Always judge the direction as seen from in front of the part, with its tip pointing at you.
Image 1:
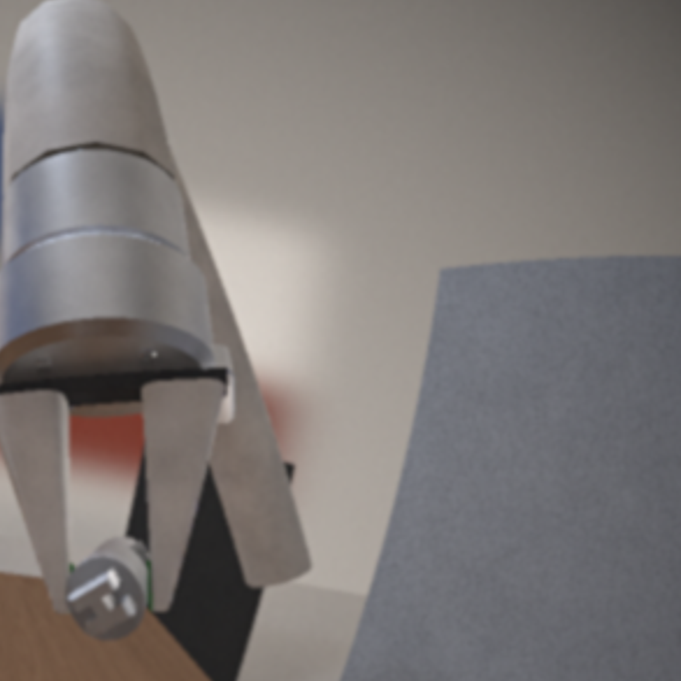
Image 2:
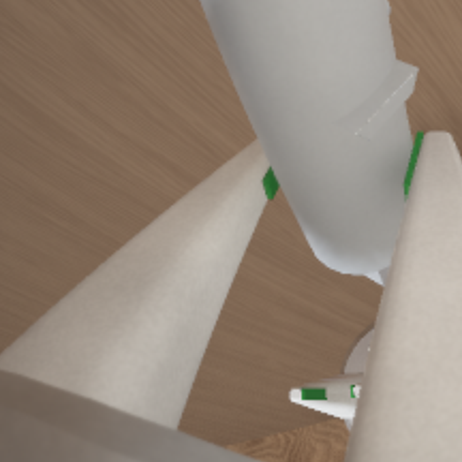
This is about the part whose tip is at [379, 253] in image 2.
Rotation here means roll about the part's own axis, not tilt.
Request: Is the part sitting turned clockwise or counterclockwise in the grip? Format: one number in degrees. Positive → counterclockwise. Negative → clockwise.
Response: 28
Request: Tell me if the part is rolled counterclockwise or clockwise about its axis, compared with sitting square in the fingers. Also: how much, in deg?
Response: Counterclockwise, 28°
